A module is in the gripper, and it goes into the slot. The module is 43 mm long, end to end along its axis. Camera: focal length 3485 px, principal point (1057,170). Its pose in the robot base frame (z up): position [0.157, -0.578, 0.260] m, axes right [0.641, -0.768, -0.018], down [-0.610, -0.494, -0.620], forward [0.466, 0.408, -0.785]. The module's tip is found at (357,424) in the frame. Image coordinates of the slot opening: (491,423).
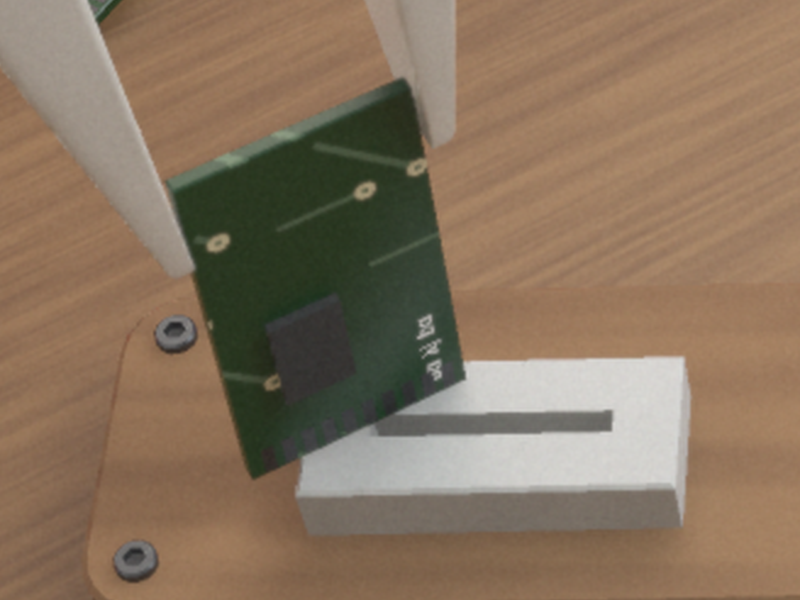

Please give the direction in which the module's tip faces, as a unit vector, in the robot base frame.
[-0.03, 0.03, -1.00]

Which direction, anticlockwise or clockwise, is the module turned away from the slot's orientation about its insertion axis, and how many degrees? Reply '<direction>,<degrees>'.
anticlockwise,32

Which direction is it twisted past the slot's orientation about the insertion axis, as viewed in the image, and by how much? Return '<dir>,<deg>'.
counterclockwise,32

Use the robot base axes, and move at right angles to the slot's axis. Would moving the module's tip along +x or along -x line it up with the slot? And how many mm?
8.2 mm +x

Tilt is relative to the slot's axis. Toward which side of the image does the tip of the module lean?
Left

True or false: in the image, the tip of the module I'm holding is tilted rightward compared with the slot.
False

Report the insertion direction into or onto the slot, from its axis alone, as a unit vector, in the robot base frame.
[0.00, 0.00, -1.00]

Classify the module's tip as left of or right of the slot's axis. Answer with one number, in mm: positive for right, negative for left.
-11.8

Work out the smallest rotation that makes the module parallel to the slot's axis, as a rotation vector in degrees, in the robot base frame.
[-2, -2, 0]

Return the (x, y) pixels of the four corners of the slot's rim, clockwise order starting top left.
(371,415), (613,410), (612,432), (368,437)

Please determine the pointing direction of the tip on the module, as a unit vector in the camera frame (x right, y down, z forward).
[-0.03, 0.62, 0.78]

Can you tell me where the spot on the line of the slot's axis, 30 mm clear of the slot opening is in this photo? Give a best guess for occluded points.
(440,227)

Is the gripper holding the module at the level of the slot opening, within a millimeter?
yes

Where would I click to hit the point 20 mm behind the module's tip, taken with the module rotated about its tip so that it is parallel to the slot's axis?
(317,296)

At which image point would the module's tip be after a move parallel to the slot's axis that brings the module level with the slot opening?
(358,427)

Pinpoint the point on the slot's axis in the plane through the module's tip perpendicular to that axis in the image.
(490,420)
